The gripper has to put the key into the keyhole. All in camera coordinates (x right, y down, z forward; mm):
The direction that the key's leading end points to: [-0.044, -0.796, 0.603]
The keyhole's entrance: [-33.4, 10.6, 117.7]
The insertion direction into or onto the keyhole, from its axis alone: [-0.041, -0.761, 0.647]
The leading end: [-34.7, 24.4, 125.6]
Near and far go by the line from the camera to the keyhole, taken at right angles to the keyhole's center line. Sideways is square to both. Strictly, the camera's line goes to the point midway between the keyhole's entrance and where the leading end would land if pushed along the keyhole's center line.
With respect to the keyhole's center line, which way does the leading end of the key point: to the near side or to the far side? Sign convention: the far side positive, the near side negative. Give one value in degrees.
-3
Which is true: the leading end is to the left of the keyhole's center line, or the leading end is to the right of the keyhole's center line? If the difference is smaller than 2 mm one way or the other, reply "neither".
Right
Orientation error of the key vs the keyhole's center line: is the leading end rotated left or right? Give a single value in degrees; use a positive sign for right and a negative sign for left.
-1
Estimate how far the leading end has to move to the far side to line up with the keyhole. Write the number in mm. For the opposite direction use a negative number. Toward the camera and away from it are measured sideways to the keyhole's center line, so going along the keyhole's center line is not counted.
-14.8
